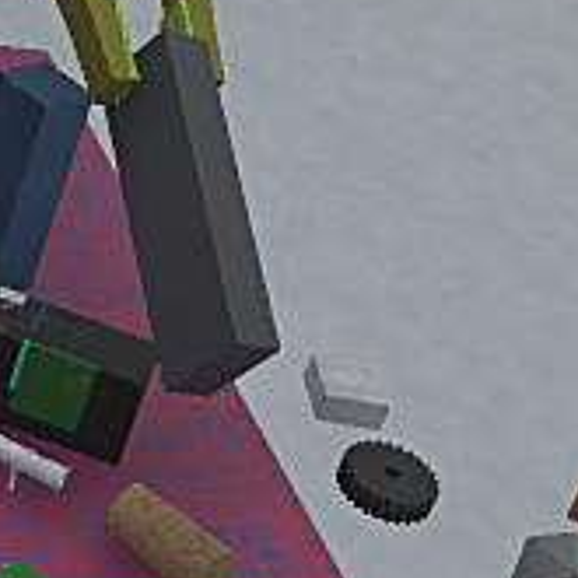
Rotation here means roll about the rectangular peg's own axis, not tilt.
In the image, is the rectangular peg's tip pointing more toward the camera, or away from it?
Toward
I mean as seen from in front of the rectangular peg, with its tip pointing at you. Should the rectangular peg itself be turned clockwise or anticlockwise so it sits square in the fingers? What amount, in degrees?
15 degrees anticlockwise
